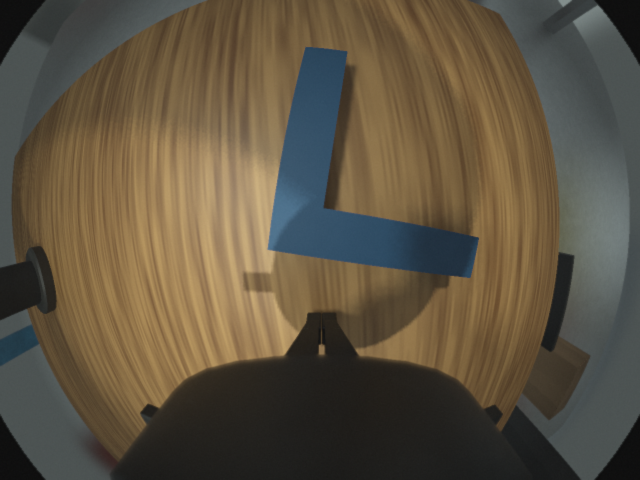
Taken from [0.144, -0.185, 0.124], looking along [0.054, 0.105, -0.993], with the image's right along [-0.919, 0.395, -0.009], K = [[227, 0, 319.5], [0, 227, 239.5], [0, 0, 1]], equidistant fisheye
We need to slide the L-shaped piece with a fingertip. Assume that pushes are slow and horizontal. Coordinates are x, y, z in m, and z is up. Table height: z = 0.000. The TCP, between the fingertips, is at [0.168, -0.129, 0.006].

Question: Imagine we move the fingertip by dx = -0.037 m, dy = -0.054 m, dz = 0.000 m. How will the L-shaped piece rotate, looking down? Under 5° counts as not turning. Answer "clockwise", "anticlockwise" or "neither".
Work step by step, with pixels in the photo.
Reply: The push goes from [321, 320] to [345, 205].
In the photo, it goes mostly up.
The center of mass is at [352, 185].
The push's line passes through the center of mass.
Pushing up, through the center of mass, slides it with almost no turn.
Answer: neither

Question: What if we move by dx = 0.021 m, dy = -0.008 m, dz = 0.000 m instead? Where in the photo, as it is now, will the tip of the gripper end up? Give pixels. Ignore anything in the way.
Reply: [283, 321]
